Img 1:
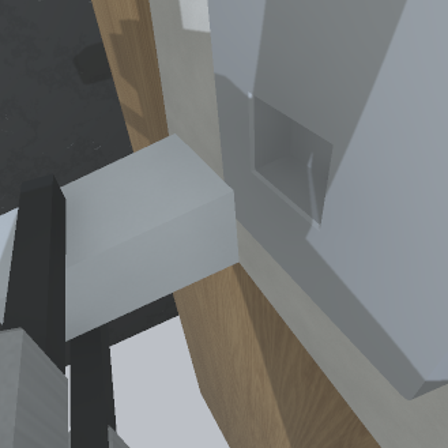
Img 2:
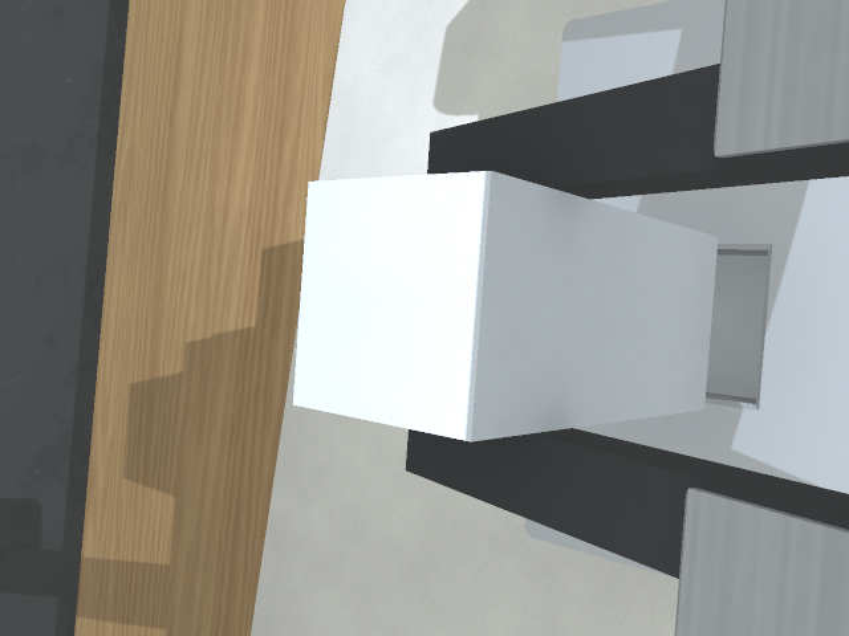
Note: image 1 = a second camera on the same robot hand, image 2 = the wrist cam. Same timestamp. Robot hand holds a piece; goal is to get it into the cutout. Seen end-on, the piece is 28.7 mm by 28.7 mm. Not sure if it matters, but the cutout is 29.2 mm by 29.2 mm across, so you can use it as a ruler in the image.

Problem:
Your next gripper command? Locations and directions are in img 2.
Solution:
It's lined up and straight, so guide it straight in.
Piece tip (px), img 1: [206, 196]
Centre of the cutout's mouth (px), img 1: [283, 160]
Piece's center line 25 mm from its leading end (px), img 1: [126, 234]
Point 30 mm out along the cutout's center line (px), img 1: [186, 205]
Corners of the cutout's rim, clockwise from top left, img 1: [250, 96], [329, 146], [317, 227], [252, 170]
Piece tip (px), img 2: [631, 317]
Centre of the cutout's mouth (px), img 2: [684, 321]
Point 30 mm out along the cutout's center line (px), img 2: [614, 315]
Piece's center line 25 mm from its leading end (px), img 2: [557, 312]
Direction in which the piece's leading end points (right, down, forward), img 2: [0.65, 0.03, 0.76]
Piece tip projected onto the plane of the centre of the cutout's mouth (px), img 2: [685, 322]
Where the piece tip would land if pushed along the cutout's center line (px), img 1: [283, 161]
